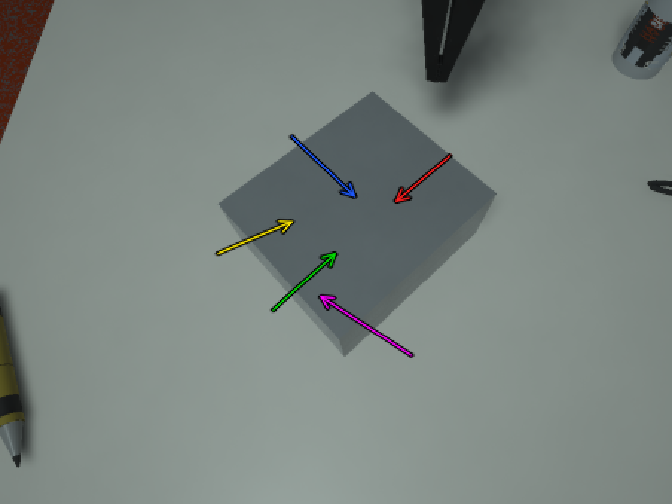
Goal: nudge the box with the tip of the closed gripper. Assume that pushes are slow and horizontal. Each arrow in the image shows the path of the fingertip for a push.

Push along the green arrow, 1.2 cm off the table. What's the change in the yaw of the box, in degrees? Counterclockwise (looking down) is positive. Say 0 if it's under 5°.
0
